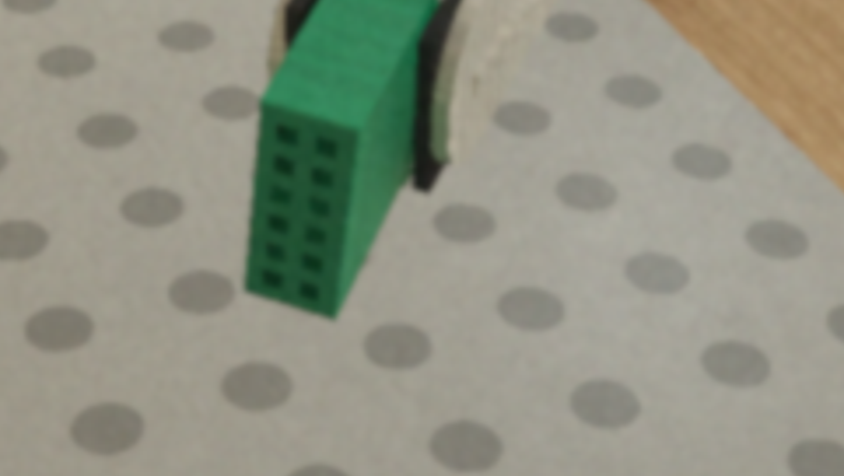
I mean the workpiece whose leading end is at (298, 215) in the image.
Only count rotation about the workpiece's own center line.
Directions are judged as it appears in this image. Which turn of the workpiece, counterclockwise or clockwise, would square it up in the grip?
counterclockwise
